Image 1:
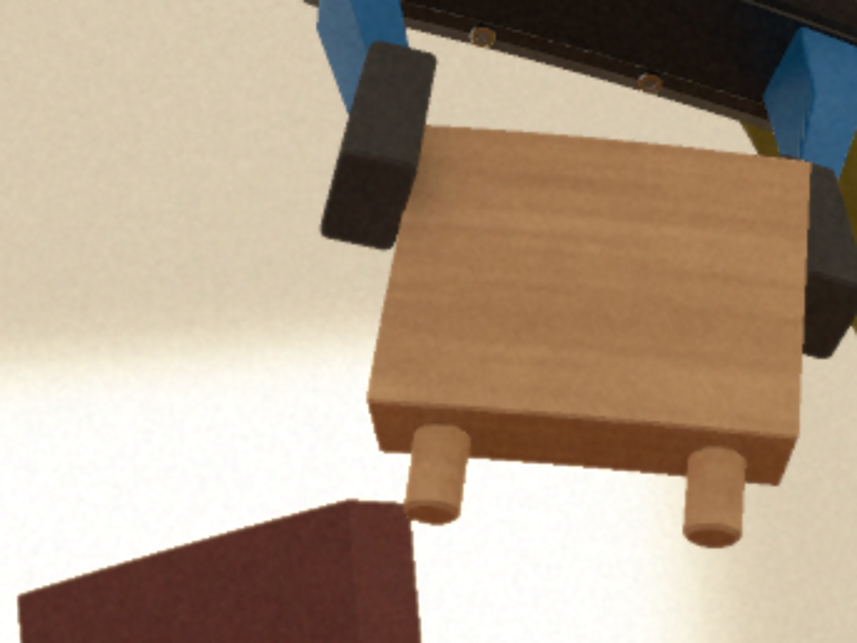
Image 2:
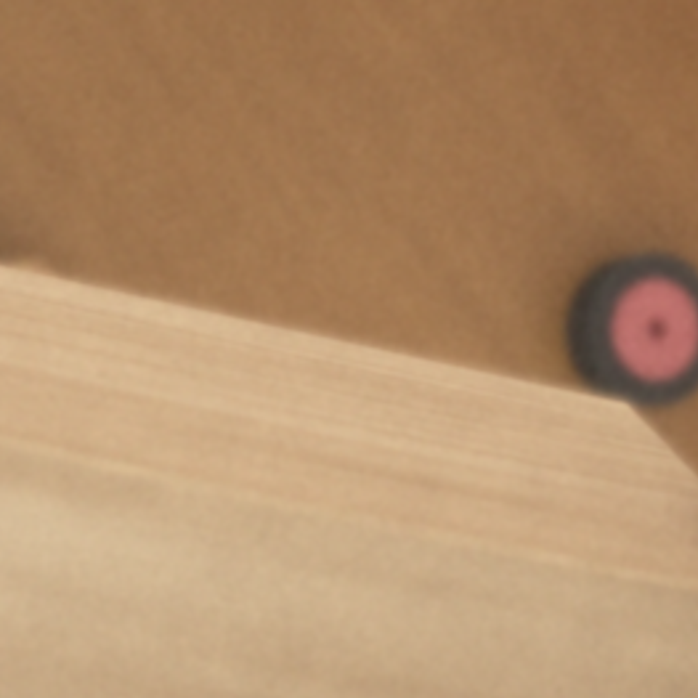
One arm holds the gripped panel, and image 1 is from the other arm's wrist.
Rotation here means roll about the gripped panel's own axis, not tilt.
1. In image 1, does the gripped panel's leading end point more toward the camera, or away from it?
toward

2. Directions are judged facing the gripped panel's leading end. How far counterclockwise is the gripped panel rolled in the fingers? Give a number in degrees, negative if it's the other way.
16

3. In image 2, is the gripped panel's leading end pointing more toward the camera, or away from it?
away

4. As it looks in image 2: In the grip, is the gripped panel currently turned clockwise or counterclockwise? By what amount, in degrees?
16° clockwise
